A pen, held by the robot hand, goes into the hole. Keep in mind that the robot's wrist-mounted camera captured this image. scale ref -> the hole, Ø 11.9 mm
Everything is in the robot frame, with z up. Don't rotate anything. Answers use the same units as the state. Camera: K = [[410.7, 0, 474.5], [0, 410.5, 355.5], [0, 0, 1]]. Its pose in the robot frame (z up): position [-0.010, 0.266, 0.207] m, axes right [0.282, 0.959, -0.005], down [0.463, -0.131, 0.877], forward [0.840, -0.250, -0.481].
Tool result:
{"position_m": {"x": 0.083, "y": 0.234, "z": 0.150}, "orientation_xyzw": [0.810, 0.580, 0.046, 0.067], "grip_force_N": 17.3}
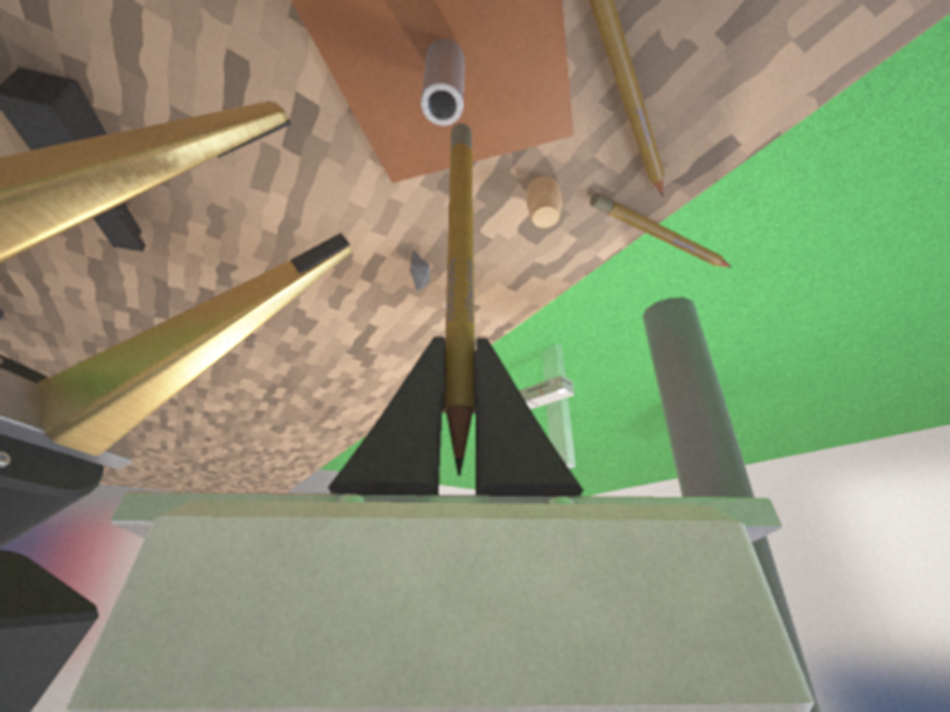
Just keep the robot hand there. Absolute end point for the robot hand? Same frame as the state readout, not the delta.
{"x": 0.083, "y": 0.234, "z": 0.150}
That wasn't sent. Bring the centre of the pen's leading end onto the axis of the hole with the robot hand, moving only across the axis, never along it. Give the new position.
{"x": 0.079, "y": 0.227, "z": 0.150}
